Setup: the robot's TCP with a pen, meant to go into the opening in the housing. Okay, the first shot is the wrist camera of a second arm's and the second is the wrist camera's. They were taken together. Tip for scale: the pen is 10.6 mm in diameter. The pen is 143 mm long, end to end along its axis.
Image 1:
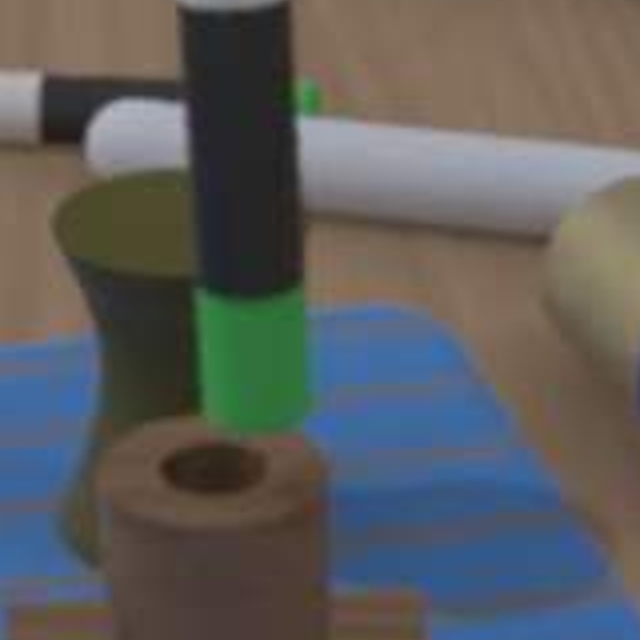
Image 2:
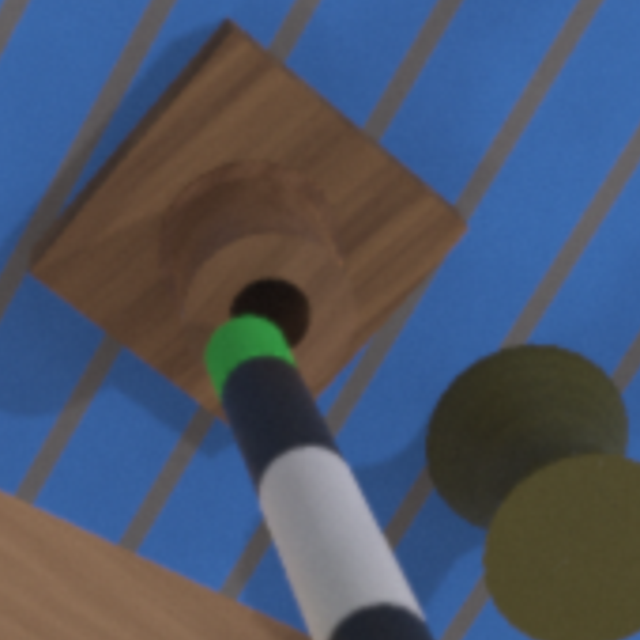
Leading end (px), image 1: (259, 416)
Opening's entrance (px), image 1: (215, 468)
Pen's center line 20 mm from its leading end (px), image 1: (247, 224)
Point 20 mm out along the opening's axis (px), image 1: (211, 285)
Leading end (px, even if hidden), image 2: (244, 352)
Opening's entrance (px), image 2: (270, 316)
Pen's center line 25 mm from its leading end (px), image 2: (278, 428)
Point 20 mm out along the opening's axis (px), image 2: (286, 372)
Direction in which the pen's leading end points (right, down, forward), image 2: [-0.17, -0.35, 0.92]
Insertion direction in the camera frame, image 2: [-0.09, -0.34, 0.93]
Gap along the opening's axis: 6.4 mm
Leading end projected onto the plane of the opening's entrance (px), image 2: (240, 335)
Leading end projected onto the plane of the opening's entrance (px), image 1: (260, 473)
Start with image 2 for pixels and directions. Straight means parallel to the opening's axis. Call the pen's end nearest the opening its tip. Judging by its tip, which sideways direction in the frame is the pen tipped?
Left
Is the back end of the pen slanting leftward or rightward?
It slants rightward.
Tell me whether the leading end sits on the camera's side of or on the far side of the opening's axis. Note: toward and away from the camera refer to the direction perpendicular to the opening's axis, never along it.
Far side
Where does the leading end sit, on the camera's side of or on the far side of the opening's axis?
Far side
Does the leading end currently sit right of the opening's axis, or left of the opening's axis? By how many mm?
4.4 mm left
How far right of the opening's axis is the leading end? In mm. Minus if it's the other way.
-4.4
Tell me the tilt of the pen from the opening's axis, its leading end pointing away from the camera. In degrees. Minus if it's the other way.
-1
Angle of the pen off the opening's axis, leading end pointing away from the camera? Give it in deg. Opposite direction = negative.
-1
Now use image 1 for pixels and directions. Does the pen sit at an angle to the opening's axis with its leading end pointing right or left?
Right
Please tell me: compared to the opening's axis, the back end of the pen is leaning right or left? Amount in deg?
3° left
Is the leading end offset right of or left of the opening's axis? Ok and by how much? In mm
4.5 mm right
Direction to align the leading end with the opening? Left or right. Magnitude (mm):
4.5 mm left
